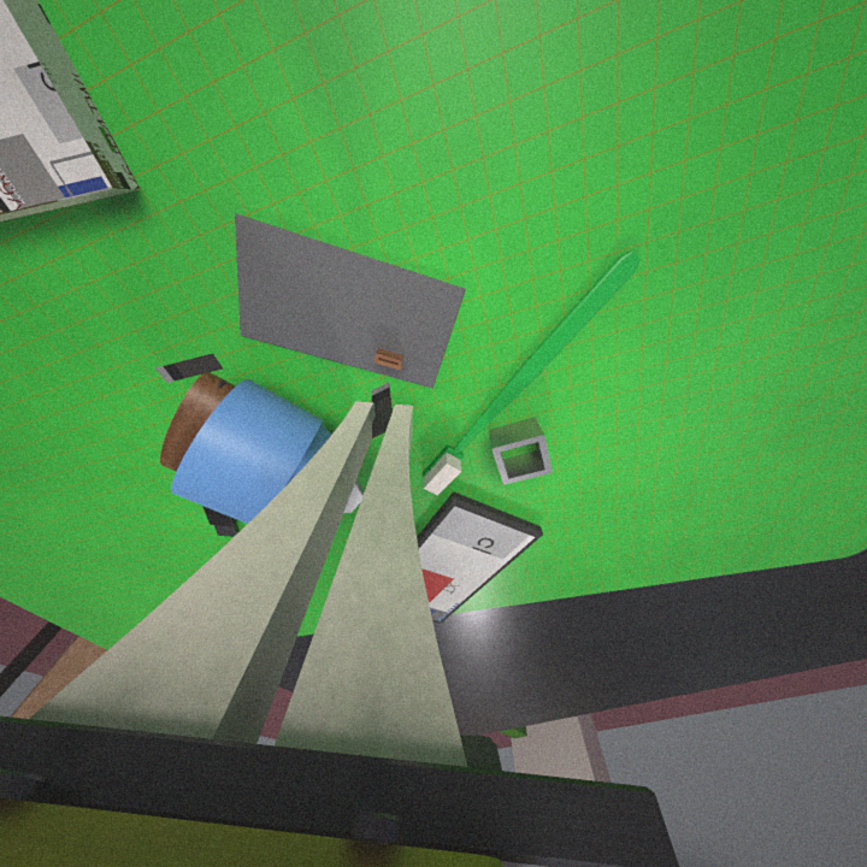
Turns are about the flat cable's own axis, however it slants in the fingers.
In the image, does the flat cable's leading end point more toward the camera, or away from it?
Away

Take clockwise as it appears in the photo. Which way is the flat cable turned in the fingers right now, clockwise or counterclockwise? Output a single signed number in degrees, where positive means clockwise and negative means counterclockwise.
-26.3
